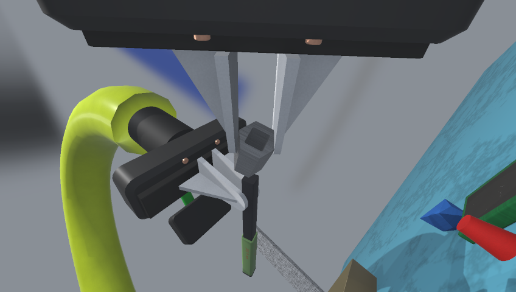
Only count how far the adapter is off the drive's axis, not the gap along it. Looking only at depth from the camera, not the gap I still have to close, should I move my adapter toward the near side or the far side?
Toward the far side.

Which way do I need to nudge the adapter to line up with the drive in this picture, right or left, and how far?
Right, 2.0 mm

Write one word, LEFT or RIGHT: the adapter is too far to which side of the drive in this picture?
LEFT

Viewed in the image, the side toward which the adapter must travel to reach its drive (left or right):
Right

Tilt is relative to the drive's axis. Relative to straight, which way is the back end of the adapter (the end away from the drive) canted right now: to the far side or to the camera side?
Camera side

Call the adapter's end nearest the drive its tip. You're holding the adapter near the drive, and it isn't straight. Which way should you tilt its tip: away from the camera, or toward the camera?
toward

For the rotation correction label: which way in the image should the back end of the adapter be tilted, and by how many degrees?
Left, 8°

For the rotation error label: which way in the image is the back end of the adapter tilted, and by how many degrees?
Right, 8°

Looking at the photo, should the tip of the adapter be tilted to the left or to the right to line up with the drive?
To the right.
